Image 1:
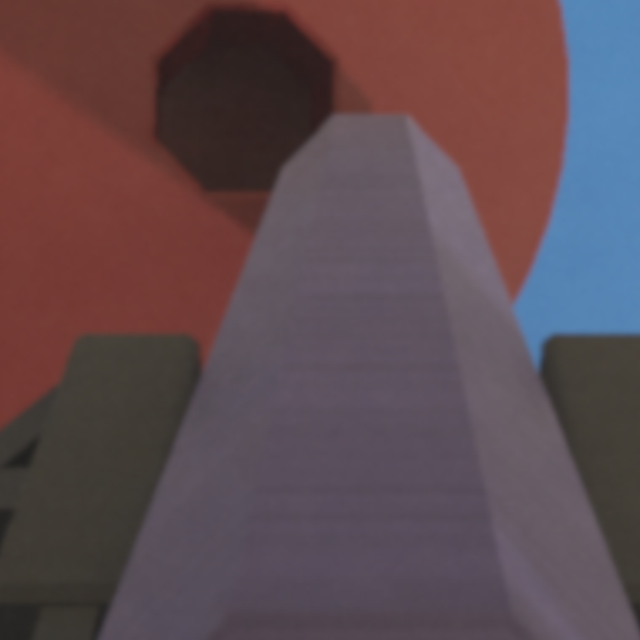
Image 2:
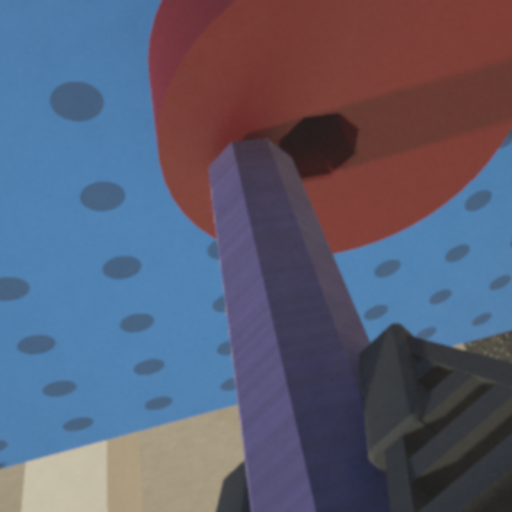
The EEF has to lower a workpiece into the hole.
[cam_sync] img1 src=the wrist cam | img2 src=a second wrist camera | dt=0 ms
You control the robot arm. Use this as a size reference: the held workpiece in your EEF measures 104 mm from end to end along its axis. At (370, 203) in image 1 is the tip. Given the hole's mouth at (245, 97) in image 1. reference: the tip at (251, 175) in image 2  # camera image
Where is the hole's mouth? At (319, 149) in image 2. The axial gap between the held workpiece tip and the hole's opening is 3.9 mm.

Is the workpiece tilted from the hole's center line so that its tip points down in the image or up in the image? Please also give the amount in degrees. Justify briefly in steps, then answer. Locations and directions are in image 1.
Tip at (370, 203)
50 mm back along its center line: (370, 354)
If it were straight, that would be at (467, 179)
The difference has a component of 174.8 px down in the image
At about 15.29 px/mm, that's 174.8 / 15.29 = 11.4 mm
Its rear end leans asin(11.4 / 50) = 13° that way, so its tip points up in the image
So: Up, 13°

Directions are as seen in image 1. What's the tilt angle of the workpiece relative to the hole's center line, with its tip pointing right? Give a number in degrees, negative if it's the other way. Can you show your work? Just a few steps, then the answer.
Tip at (370, 203)
50 mm back along its center line: (370, 354)
If it were straight, that would be at (467, 179)
The difference has a component of 94.6 px left
At about 13.96 px/mm, that's 94.6 / 13.96 = 6.8 mm
Its rear end leans asin(6.8 / 50) = 8° that way, so its tip points right
So: +8

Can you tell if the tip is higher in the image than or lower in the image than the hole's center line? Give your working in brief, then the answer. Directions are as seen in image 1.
Tip at (370, 203), hole at (245, 97)
Gap along the axis ≈ 3.9 mm
Pushed straight in, it lands at (365, 205)
Its miss has a component of 106.6 px down in the image
Scale that way ≈ 9.25 px/mm
Offset = 106.6 / 9.25 = 11.5 mm
So: Lower

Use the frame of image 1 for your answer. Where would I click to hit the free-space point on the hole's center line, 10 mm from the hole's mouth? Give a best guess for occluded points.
(249, 86)

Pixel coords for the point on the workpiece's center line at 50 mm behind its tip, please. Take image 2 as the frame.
(292, 330)

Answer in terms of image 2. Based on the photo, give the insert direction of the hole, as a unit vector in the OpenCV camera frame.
[-0.30, -0.65, 0.70]

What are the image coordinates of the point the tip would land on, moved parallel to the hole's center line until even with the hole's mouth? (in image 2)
(247, 163)
